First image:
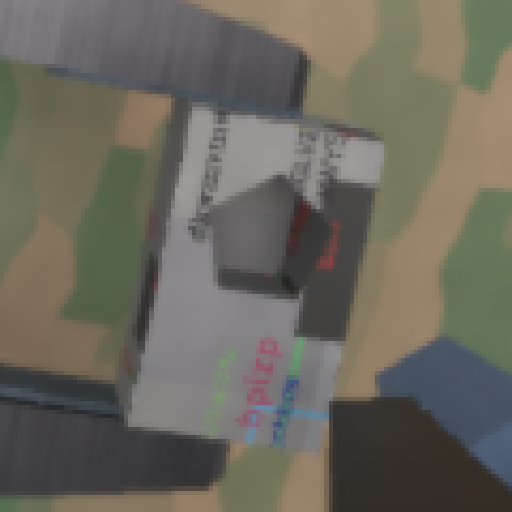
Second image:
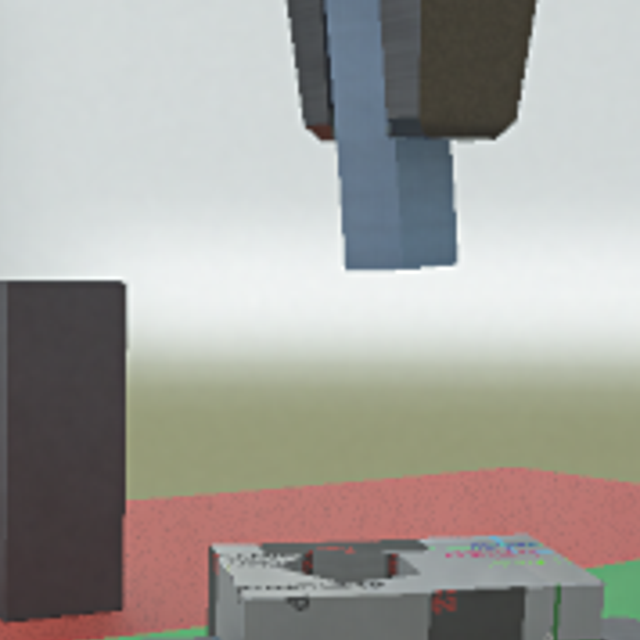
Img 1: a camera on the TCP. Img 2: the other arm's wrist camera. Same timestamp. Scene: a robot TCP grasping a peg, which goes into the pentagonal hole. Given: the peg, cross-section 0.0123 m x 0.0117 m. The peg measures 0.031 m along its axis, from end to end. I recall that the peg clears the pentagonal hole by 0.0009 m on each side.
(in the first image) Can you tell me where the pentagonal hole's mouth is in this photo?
(268, 240)
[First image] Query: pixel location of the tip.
(433, 400)
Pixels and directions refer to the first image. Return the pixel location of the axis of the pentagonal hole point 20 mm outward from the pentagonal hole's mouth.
(301, 277)
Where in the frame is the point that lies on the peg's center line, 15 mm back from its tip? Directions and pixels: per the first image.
(479, 435)
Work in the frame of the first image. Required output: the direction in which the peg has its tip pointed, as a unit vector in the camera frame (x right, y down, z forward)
[-0.04, 0.06, 1.00]
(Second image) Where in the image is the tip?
(401, 267)
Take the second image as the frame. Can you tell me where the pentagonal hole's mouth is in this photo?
(351, 565)
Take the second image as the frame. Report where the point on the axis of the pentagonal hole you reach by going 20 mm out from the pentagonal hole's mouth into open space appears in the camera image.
(357, 367)
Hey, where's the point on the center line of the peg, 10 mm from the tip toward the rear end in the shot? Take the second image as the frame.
(395, 173)
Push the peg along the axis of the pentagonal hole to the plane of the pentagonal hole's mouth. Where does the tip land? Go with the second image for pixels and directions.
(394, 534)
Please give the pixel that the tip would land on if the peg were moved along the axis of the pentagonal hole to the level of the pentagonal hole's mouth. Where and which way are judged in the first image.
(367, 330)
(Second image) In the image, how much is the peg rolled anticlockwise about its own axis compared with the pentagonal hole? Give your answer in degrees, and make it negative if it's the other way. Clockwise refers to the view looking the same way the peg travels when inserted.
4
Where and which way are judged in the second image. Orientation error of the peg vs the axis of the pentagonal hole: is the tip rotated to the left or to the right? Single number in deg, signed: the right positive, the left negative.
4
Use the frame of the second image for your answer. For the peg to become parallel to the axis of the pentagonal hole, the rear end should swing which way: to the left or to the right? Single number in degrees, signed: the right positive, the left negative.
4
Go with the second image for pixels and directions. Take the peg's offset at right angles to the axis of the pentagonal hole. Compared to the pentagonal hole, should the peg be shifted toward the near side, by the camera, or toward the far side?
Toward the near side, 14.8 mm.
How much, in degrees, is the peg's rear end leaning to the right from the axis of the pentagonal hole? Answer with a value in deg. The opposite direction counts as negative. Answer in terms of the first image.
1
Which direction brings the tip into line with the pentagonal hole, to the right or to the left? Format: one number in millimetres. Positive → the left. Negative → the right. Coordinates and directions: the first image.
11.4
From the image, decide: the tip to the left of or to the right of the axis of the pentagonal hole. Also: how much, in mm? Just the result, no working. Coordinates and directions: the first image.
11.4 mm right
